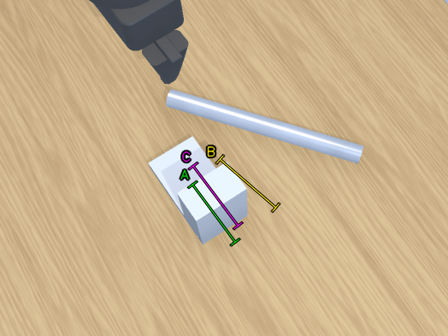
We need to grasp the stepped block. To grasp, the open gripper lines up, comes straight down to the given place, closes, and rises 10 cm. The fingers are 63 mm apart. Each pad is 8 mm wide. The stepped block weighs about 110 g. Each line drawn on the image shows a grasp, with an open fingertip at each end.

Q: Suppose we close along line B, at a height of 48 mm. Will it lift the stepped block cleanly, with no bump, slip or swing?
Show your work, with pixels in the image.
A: Open fingertips: (220, 159) and (275, 207)
Way in: clear.
The fingers overlap it by 18 mm from their tips.
They meet a corner or a slope.
That's too steep for friction to hold.
Answer: No
